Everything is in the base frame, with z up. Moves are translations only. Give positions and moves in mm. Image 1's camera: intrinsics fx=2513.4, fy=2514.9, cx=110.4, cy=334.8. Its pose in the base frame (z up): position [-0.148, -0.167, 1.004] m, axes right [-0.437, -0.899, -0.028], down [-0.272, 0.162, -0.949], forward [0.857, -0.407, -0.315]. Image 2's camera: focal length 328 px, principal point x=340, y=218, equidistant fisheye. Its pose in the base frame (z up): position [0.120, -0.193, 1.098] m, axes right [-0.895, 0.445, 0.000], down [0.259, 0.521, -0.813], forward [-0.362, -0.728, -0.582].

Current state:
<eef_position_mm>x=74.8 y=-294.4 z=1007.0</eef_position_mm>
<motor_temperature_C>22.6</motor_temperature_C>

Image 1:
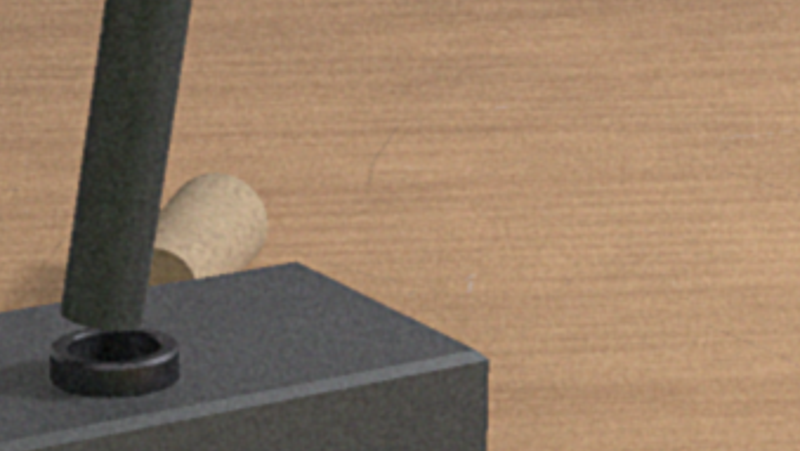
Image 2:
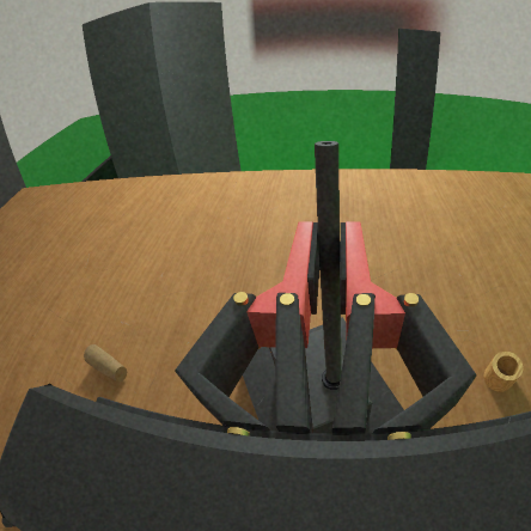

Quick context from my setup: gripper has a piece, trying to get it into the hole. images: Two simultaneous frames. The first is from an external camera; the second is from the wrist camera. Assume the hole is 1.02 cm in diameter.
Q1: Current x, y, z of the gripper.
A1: x=74.8 y=-294.4 z=1007.0
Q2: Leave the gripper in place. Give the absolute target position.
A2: x=74.8 y=-294.4 z=1007.0
